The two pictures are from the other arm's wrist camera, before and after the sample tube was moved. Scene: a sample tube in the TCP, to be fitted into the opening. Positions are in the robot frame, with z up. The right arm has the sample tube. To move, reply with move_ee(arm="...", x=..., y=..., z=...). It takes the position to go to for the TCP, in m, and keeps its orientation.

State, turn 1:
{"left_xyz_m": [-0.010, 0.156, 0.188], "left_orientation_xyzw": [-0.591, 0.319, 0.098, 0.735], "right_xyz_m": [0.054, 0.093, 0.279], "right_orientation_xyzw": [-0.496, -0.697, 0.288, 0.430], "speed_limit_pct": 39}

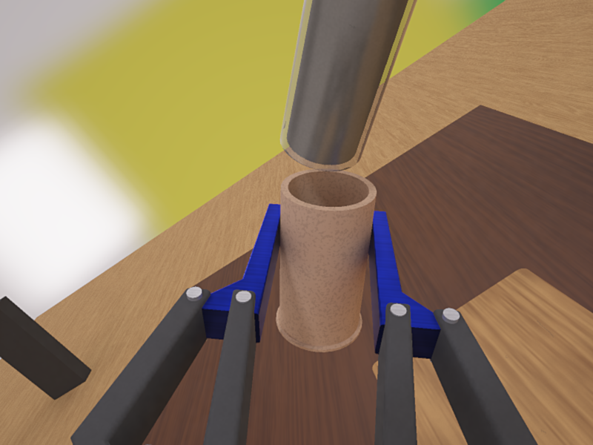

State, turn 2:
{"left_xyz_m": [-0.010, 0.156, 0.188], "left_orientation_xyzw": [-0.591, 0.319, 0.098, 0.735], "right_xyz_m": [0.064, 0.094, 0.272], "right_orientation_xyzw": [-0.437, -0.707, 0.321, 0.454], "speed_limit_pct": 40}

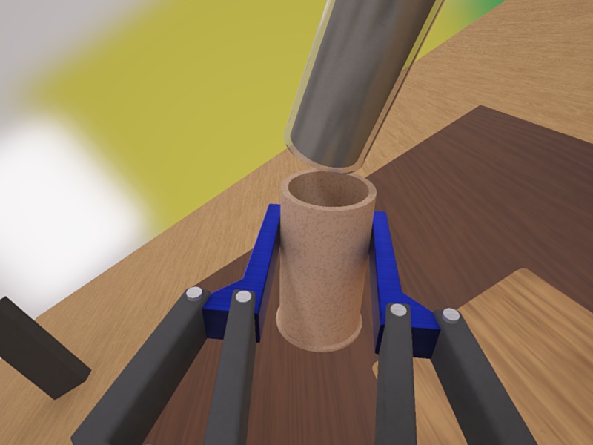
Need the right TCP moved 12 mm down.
move_ee(arm="right", x=0.064, y=0.094, z=0.260)
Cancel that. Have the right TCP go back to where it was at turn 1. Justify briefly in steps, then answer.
Now at [0.064, 0.094, 0.272]
Move by [-0.010, -0.001, 0.007]
x: 0.064 - 0.010 = 0.054
y: 0.094 - 0.001 = 0.093
z: 0.272 + 0.007 = 0.279
So: move_ee(arm="right", x=0.054, y=0.093, z=0.279)
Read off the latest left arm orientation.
[-0.591, 0.319, 0.098, 0.735]
